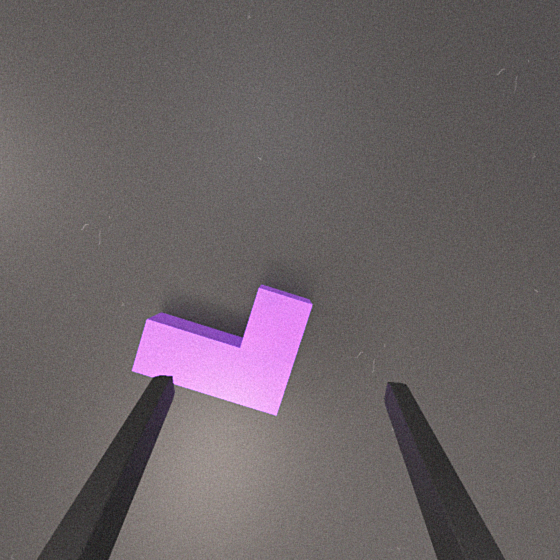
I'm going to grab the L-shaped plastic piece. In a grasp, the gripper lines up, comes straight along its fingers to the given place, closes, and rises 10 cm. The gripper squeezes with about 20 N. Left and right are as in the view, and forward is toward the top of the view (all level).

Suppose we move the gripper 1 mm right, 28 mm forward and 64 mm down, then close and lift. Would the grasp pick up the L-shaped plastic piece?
No.
